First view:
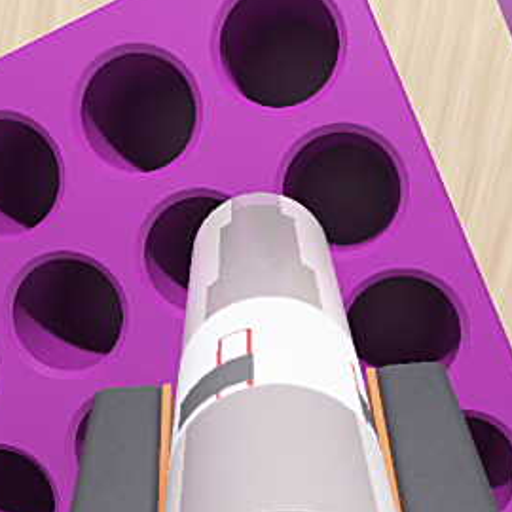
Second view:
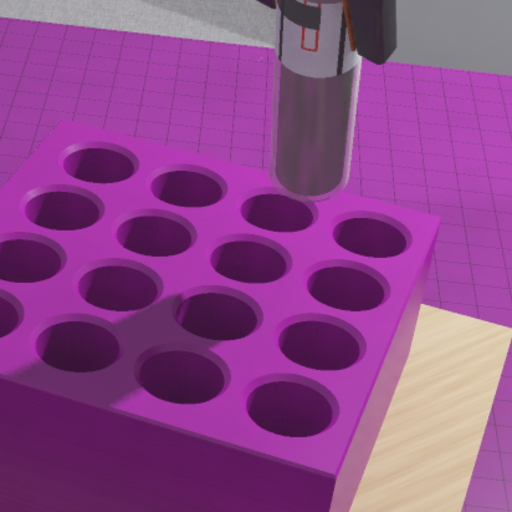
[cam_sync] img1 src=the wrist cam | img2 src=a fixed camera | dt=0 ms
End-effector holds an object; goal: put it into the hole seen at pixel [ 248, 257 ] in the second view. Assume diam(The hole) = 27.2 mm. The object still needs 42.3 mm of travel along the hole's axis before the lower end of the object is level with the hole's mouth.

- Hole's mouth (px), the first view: (199, 255)
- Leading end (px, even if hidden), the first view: (260, 257)
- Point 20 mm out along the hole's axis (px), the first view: (185, 259)
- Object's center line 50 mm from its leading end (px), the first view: (268, 366)
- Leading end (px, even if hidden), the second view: (308, 174)
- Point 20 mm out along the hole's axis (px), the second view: (256, 209)
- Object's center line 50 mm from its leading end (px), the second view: (317, 60)
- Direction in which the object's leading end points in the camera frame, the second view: [0.02, 0.58, 0.81]
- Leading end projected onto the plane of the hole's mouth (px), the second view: (291, 279)
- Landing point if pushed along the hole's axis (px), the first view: (277, 249)
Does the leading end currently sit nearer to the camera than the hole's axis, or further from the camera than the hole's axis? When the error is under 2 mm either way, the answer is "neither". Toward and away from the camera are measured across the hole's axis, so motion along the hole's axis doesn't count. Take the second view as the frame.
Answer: Nearer
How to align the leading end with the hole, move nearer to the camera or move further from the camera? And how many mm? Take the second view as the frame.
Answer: Further, 9.4 mm
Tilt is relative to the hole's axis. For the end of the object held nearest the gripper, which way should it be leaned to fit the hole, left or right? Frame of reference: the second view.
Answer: right
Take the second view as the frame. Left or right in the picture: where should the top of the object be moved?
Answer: Right
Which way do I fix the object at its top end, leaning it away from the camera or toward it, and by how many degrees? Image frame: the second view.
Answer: Away from the camera, 17°
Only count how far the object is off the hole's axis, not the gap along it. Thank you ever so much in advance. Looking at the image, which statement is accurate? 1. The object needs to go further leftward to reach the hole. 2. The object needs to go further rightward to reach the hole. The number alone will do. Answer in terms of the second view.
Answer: 1
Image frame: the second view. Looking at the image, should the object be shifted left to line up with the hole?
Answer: Yes
